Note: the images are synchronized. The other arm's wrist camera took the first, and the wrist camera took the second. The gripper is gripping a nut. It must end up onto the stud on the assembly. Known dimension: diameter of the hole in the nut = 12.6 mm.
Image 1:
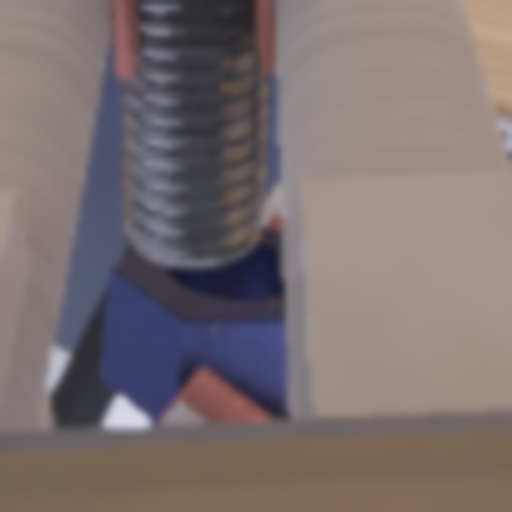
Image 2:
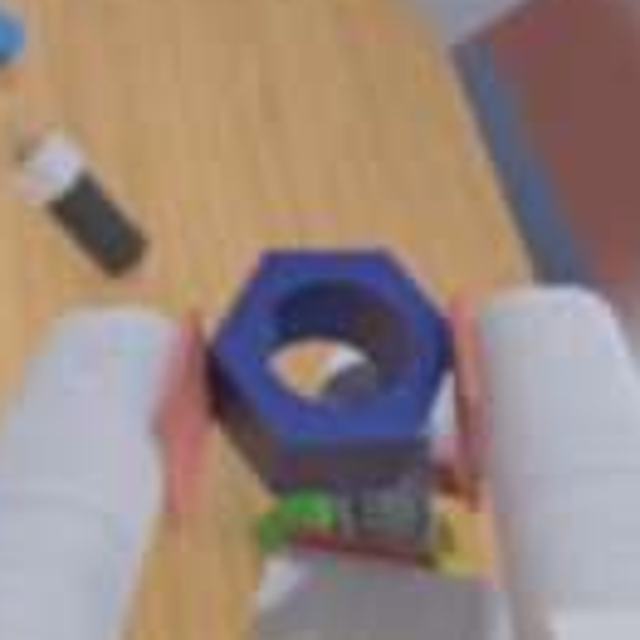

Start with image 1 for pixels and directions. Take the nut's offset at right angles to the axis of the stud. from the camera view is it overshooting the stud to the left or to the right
to the right
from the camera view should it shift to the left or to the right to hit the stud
to the left
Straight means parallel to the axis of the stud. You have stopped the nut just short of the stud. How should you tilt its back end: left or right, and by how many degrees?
Right, 4°
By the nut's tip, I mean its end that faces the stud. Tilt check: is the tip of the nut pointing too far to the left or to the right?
right
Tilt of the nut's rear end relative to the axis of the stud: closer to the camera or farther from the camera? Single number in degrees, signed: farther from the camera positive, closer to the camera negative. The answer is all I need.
-11
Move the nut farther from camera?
No
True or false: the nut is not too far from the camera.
False
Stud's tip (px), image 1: (194, 228)
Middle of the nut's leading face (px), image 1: (235, 268)
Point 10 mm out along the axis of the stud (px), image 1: (193, 329)
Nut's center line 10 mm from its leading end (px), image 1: (225, 376)
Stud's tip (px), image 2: (371, 407)
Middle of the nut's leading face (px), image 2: (322, 400)
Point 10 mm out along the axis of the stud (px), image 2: (366, 353)
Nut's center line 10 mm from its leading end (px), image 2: (338, 341)
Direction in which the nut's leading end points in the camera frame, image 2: [-0.19, 0.58, 0.79]
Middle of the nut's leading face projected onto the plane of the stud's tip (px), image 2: (327, 432)
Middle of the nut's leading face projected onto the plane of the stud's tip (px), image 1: (236, 206)
